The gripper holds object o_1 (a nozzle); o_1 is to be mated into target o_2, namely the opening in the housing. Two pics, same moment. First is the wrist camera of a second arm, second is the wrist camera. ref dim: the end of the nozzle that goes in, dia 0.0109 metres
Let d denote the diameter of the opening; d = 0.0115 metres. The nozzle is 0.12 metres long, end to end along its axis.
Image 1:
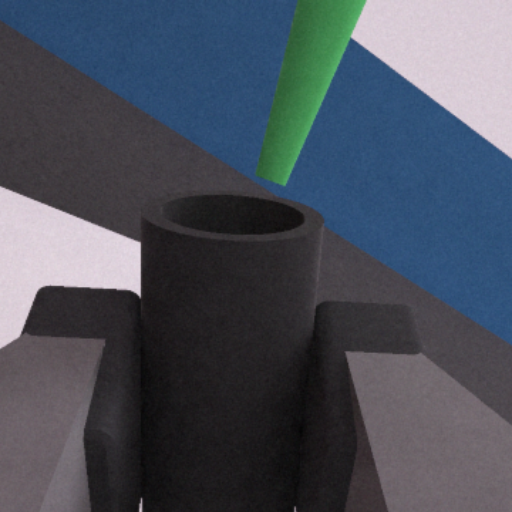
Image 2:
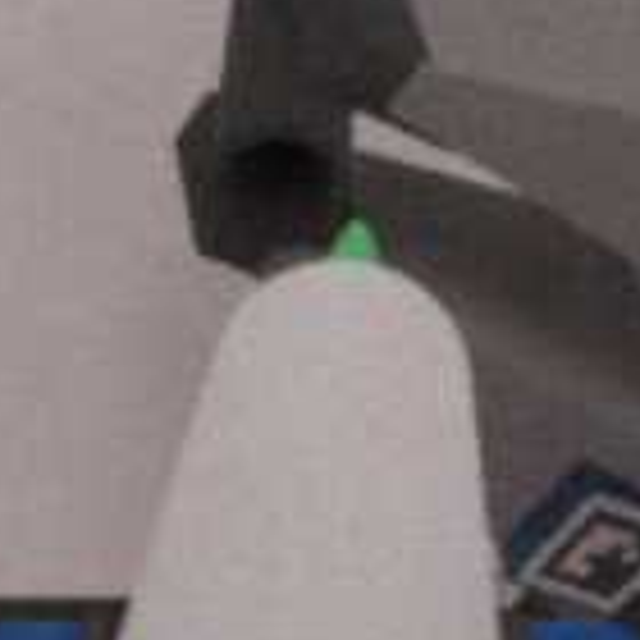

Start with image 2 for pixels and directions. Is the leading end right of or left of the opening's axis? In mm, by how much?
right, 7.7 mm
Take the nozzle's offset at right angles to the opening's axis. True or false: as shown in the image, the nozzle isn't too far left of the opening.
True
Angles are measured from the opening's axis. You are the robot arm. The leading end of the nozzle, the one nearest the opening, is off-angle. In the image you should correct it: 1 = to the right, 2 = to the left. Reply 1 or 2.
2
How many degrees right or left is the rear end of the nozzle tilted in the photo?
1.9° left.
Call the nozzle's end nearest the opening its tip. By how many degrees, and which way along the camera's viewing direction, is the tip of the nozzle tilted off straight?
19.9° away from the camera
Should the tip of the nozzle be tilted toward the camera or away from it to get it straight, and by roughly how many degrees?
Toward the camera, 19.9°
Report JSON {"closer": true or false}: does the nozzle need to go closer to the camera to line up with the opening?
{"closer": true}
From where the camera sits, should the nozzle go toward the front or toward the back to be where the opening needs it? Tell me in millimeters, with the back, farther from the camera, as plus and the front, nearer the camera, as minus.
-2.0 mm
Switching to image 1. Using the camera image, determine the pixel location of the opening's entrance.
(233, 213)
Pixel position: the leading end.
(269, 180)
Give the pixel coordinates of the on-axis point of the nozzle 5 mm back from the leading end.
(294, 108)
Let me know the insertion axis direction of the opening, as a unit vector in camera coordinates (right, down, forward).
[-0.07, 0.90, 0.43]
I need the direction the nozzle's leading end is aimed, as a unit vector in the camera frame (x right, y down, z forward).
[-0.33, 0.92, 0.20]
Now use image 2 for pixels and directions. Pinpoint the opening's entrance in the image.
(279, 188)
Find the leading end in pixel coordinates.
(356, 232)
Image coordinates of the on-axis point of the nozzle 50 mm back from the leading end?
(341, 380)
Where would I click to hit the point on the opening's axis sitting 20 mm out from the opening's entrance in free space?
(271, 303)
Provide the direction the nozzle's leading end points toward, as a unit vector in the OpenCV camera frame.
[0.02, -0.19, 0.98]
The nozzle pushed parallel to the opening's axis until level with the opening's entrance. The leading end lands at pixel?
(357, 208)
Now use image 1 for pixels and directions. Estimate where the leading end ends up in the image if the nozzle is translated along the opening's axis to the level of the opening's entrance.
(265, 244)
